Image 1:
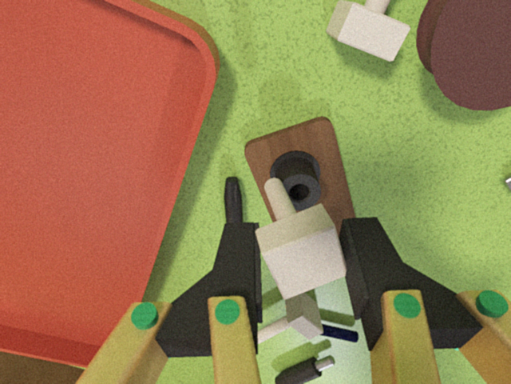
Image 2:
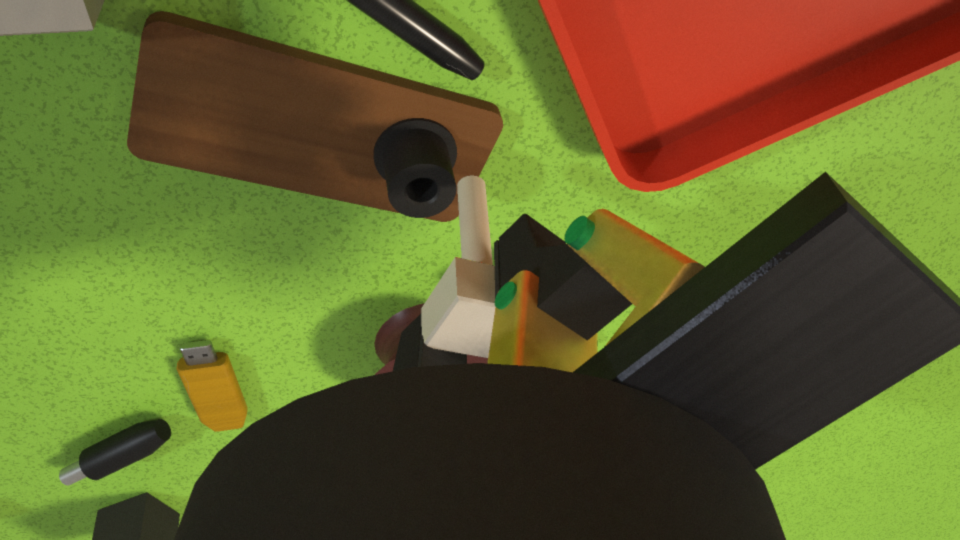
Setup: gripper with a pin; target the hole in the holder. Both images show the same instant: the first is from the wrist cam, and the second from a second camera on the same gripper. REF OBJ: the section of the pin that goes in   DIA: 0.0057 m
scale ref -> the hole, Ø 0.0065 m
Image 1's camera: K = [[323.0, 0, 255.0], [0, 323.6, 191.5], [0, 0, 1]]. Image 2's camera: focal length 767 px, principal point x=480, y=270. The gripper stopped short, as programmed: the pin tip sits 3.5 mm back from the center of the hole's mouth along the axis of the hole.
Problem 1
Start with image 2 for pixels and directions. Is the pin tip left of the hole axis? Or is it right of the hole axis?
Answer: right
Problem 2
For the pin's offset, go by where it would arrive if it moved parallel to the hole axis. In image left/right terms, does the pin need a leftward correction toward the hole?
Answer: Yes
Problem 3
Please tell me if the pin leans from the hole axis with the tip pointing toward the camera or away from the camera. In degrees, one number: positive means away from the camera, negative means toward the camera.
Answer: -7
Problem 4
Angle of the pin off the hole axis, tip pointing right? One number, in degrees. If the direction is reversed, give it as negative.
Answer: 7
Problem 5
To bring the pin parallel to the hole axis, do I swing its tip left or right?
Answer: left
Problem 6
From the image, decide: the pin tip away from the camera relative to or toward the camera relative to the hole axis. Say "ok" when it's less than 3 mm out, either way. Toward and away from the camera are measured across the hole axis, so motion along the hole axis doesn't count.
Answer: ok
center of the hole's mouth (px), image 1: x=299, y=193
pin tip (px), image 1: x=273, y=186
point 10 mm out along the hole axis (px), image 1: x=303, y=211
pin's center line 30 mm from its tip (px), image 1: x=301, y=250
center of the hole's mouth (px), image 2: x=422, y=191
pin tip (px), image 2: x=471, y=185
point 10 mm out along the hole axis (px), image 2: x=428, y=223
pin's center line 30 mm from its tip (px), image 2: x=480, y=307
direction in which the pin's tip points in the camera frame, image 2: [-0.06, -0.79, 0.60]
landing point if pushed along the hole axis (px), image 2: x=468, y=174
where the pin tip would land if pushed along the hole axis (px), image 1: x=272, y=180
